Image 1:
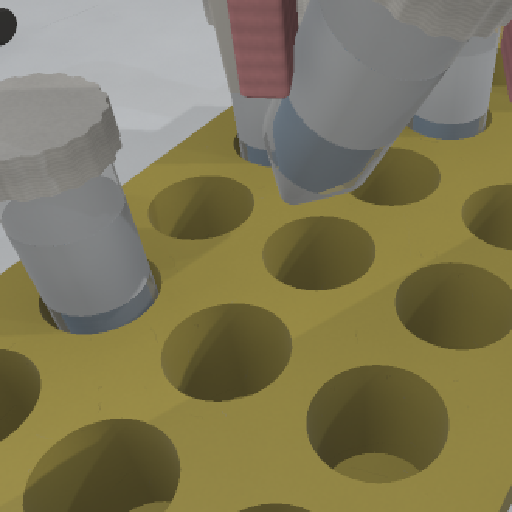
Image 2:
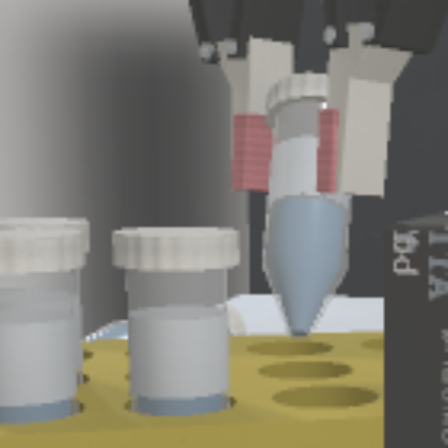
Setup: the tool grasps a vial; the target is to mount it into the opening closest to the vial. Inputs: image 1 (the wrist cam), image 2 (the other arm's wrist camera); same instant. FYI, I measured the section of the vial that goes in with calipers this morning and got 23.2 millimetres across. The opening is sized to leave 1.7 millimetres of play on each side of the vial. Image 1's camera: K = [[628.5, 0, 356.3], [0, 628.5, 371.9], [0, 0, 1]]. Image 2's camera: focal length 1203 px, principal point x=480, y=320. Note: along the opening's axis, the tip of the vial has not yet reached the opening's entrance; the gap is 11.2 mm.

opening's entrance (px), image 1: x=319, y=251
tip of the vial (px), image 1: x=291, y=193
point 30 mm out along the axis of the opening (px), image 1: x=310, y=132
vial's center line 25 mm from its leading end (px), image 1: x=327, y=129
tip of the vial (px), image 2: x=299, y=335
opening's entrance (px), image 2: x=306, y=370
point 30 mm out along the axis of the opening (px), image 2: x=305, y=262
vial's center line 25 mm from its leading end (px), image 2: x=305, y=252
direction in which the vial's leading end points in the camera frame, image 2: [-0.01, 0.92, -0.40]
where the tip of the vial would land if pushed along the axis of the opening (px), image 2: x=299, y=376
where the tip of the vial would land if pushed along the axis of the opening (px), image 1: x=296, y=232
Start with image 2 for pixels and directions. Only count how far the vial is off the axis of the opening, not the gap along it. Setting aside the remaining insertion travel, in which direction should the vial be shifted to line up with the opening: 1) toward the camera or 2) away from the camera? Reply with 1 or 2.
2
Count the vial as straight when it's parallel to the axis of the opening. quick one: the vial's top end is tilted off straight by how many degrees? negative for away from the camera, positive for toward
-32°
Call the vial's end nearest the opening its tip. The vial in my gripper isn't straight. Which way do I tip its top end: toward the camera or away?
Toward the camera.
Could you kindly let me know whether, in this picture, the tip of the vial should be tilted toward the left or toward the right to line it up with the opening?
The tip should be tilted toward the right.
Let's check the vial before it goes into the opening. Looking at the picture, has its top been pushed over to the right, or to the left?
Right
